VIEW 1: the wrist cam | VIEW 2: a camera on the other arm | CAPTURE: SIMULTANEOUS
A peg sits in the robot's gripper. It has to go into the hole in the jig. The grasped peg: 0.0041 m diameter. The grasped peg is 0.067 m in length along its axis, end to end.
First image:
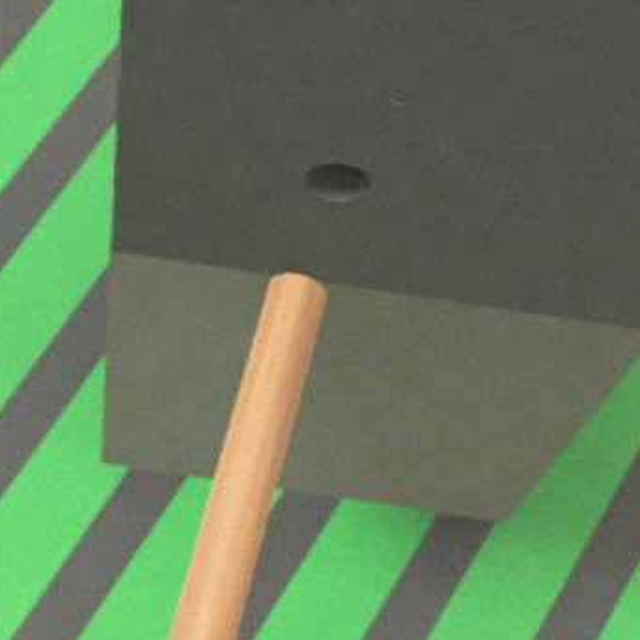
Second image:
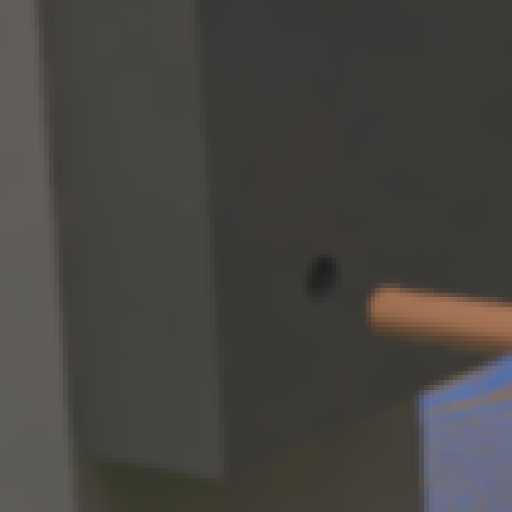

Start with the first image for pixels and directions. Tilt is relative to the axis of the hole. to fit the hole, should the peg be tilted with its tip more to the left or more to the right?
left

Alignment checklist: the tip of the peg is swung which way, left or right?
right

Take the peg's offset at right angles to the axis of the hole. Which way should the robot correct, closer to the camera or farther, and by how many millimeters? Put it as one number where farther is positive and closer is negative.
-1 mm

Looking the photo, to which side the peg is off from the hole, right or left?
Left

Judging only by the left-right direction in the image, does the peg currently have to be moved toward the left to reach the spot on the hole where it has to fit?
No
